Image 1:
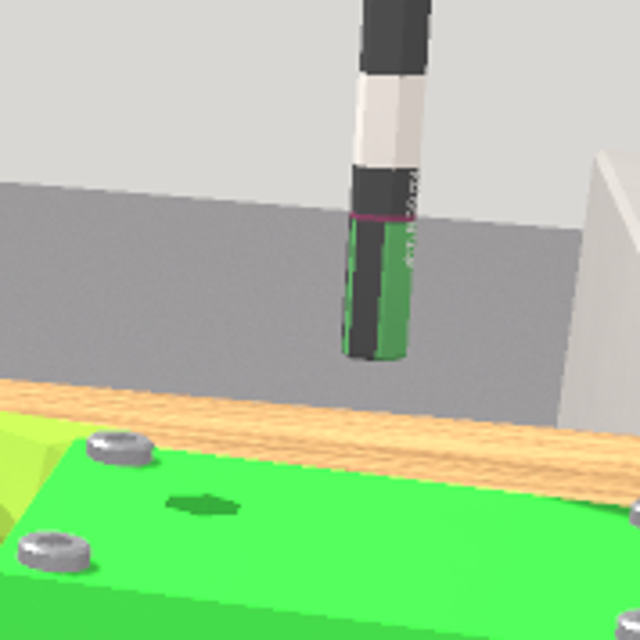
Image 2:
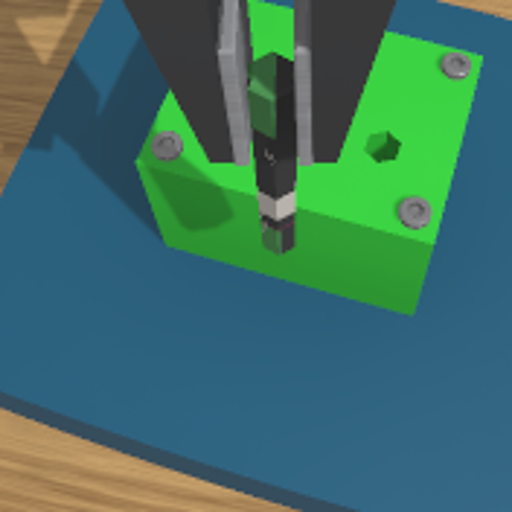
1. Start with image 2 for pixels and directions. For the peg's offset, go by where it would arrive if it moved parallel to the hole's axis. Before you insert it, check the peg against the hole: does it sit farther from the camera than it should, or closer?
Closer
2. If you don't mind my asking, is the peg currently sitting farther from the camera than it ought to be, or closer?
closer
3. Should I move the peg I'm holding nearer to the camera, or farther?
I should move it farther.
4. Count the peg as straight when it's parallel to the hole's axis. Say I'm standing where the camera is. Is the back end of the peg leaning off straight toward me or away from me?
Toward
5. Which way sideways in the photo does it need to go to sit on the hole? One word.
right
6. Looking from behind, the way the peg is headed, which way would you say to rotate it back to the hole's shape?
Clockwise.
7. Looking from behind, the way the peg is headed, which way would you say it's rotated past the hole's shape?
Counterclockwise.
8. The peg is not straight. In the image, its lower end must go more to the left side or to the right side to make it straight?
right
